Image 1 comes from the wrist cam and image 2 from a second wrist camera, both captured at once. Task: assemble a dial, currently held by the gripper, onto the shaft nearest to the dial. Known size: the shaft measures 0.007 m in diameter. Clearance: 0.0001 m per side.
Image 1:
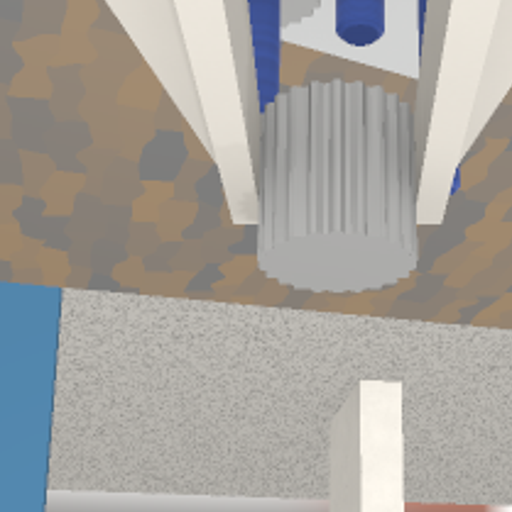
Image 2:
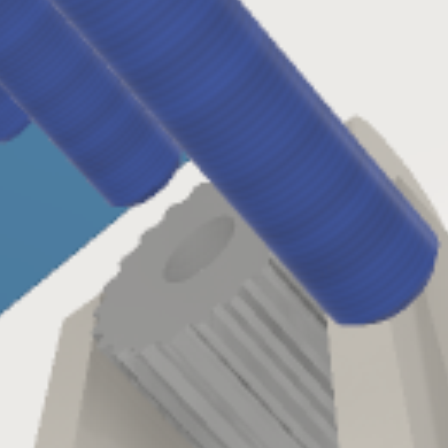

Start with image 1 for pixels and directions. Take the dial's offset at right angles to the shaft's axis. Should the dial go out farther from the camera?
No
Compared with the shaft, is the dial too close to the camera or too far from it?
Too far
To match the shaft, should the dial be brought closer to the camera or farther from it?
Closer
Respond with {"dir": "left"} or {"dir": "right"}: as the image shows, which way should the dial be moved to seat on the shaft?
{"dir": "right"}
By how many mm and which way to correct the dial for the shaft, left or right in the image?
3 mm right
